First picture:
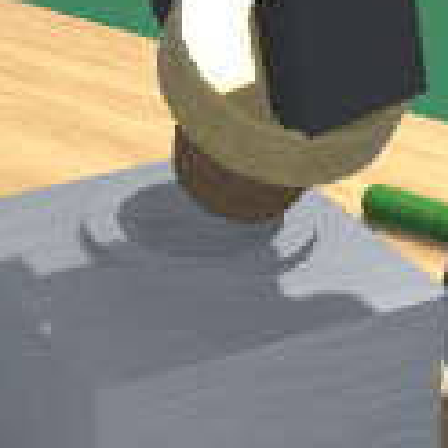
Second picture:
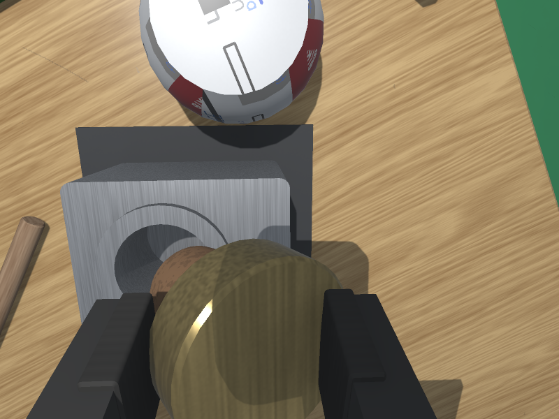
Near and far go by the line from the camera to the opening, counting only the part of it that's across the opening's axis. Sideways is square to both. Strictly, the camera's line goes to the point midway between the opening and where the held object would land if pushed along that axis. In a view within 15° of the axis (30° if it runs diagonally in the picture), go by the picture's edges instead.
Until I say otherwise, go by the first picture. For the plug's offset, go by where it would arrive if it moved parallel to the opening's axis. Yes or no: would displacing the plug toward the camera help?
No

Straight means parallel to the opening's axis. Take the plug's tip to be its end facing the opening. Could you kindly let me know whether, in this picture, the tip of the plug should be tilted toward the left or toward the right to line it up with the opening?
The tip should be tilted toward the right.

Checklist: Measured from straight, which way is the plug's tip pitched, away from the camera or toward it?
The tip is pitched 29° away from the camera.

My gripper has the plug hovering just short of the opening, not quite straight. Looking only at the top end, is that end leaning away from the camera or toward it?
Toward the camera.

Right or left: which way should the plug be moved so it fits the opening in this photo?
left

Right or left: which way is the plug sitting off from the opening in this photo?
right
